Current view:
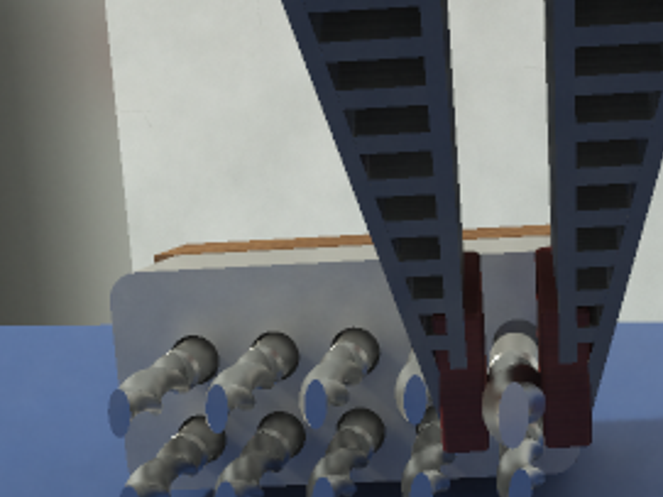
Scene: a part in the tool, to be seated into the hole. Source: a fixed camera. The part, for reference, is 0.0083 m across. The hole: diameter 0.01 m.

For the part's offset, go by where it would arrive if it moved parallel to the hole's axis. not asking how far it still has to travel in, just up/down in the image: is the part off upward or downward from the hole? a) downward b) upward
b
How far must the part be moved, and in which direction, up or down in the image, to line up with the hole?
4 mm down
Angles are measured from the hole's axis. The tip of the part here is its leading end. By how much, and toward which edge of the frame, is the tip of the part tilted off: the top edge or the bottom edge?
3.4° toward the bottom edge
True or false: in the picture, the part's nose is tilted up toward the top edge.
False
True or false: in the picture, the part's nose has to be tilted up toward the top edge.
True
